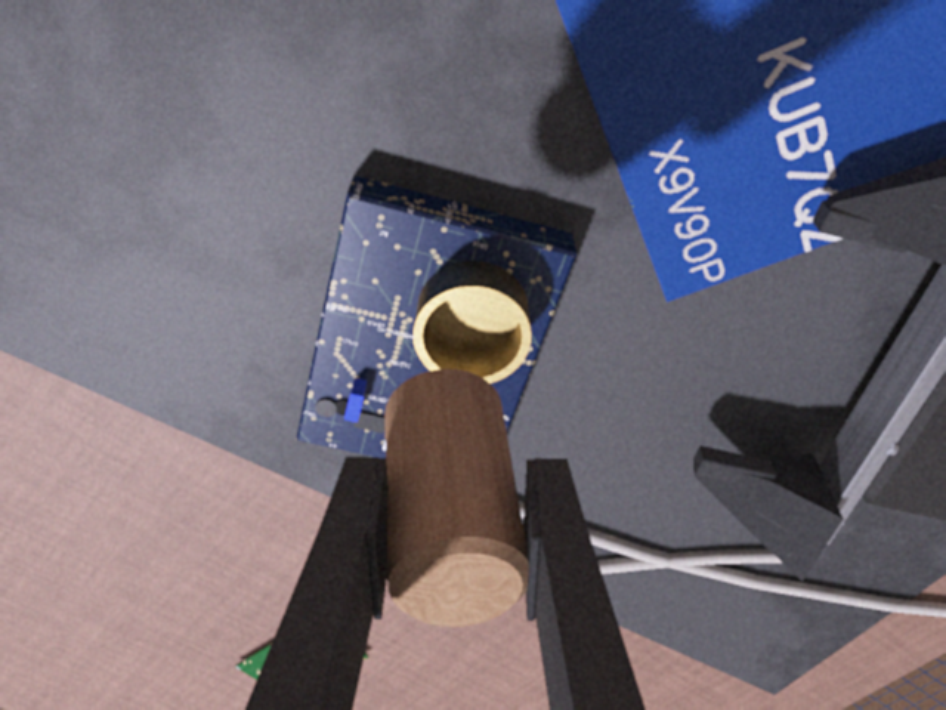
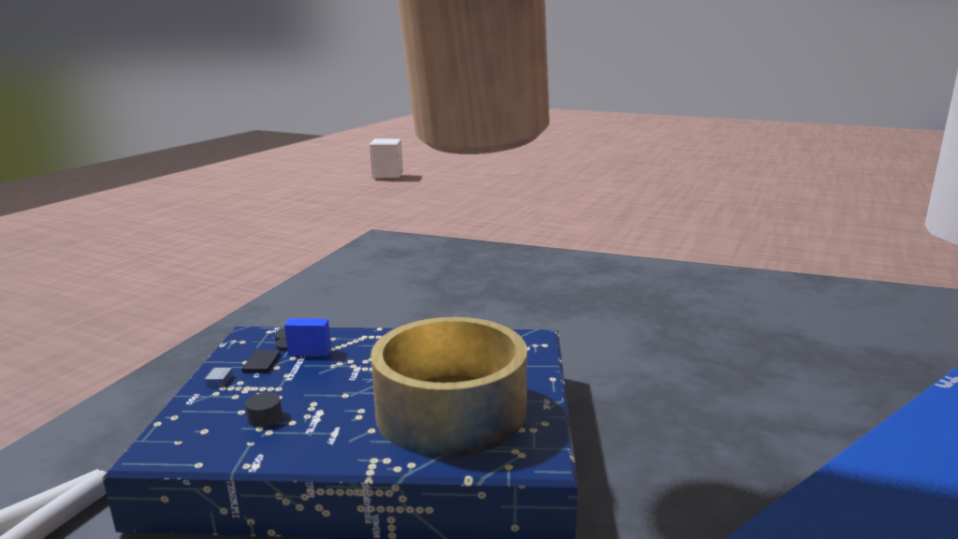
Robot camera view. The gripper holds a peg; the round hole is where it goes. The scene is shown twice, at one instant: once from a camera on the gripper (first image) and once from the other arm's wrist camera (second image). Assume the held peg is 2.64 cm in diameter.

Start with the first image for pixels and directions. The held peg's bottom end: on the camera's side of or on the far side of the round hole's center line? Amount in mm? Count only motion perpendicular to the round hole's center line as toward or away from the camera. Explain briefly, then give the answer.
The first image: leading end at (443,407), round hole at (472,337)
The second image: leading end at (483,135), round hole at (449,349)
Let g be the gap along the axis, d the offset away from the first image's camera, and s the offset to the right in the first image
s ≈ -6.4 mm
In the first image it looks 15.8 mm out along the axis: 0.54 g + 0.84 d + 0.02 s = 15.8
In the second image it looks 41.6 mm out along the axis: 0.89 g - 0.06 d - 0.45 s = 41.6
Solving: g = 42.9 mm, d = -8.6 mm
Final answer: Camera's side, 8.6 mm
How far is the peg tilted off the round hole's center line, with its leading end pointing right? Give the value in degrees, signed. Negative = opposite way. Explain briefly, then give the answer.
Leading end at (443,407)
30 mm back along its center line: (453,511)
If it were straight, that would be at (437,501)
The difference has a component of 16.6 px right
At about 5.07 px/mm, that's 16.6 / 5.07 = 3.3 mm
Its back end leans asin(3.3 / 30) = 6° that way, so its leading end points left
Final answer: -6
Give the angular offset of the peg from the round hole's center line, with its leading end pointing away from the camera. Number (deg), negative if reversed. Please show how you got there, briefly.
If it were straight, the peg would be seen about 38° from end-on
It's seen about 43° from end-on
Its back end leans 43 - 38 = 5° away from the camera, so its leading end points towards the camera
Final answer: -5
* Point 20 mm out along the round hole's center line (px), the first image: (471,380)
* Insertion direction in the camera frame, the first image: [0.00, -0.55, 0.83]
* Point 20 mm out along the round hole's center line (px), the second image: (446,259)
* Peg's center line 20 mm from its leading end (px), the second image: (474,30)
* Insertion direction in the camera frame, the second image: [0.01, 0.94, 0.35]
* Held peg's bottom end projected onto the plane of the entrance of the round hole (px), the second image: (485,332)
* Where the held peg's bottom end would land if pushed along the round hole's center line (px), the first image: (449,309)
